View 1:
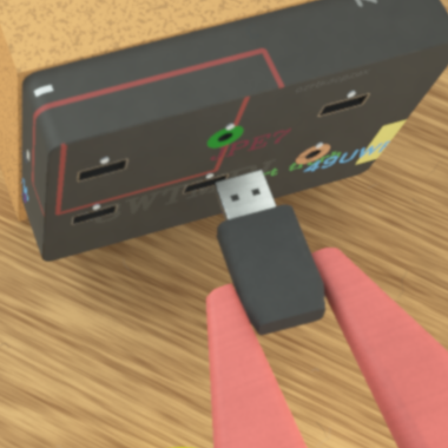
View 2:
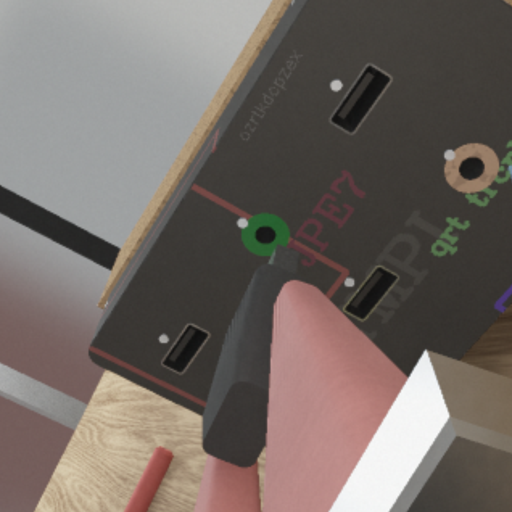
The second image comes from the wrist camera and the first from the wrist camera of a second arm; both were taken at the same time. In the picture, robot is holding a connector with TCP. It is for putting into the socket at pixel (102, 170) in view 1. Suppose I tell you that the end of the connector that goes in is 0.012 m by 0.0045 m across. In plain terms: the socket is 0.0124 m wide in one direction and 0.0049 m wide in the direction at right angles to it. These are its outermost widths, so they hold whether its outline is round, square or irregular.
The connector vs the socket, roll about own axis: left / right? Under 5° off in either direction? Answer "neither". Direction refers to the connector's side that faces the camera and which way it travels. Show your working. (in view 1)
Across its tip, its midline runs from [214, 186] to [261, 173]
Matched to the socket, that would run from [214, 184] to [260, 175]
So it's rolled about 10° left
So: Left
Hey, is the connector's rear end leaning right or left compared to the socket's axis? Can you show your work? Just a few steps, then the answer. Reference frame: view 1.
Tip at [237, 180]
30 mm back along its center line: [277, 285]
If it were straight, that would be at [286, 286]
The difference has a component of 8.0 px left
At about 4.34 px/mm, that's 8.0 / 4.34 = 1.8 mm
Its rear end leans asin(1.8 / 30) = 3° that way, so its tip points right
So: Left
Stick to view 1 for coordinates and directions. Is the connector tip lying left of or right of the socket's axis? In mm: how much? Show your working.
Tip at [237, 180], socket at [102, 170]
Gap along the axis ≈ 11.1 mm
Pushed straight in, it lands at [221, 143]
Its miss has a component of 119.7 px right
Scale that way ≈ 4.03 px/mm
Offset = 119.7 / 4.03 = 29.7 mm
So: 29.7 mm right
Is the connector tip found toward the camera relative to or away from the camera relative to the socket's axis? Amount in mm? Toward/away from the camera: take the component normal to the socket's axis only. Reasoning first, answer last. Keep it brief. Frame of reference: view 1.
View 1: tip at [237, 180], socket at [102, 170]
View 2: tip at [276, 272], socket at [185, 349]
Let g be the gap along the axis, d the offset away from view 1's camera, and s the offset to the right in view 1
s ≈ 29.7 mm
In view 1 it looks 14.8 mm out along the axis: 0.9 g + 0.43 d - 0.03 s = 14.8
In view 2 it looks 13.9 mm across the axis (right is positive): 1.0 d + 0.01 s = 13.9
Solving: g = 10.9 mm, d = 13.6 mm
So: 13.6 mm away
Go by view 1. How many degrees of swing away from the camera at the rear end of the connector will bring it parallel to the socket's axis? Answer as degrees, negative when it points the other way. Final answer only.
+6
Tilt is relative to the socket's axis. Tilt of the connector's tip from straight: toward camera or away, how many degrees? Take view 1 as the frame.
Away, 6°
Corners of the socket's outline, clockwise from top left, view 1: [79, 171], [127, 158], [124, 168], [78, 181]
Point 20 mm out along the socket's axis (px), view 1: [129, 240]
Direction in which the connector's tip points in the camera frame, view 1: [-0.21, -0.87, 0.45]
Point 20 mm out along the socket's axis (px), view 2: [172, 412]
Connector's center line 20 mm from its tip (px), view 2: [262, 339]
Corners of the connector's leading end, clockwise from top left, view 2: [277, 242], [300, 252], [275, 300], [253, 291]
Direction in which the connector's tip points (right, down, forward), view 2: [0.14, -0.46, 0.88]
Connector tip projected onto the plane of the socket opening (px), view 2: [277, 243]
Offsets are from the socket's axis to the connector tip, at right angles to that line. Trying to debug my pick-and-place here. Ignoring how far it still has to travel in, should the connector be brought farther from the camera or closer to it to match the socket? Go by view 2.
Farther
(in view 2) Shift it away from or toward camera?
Away
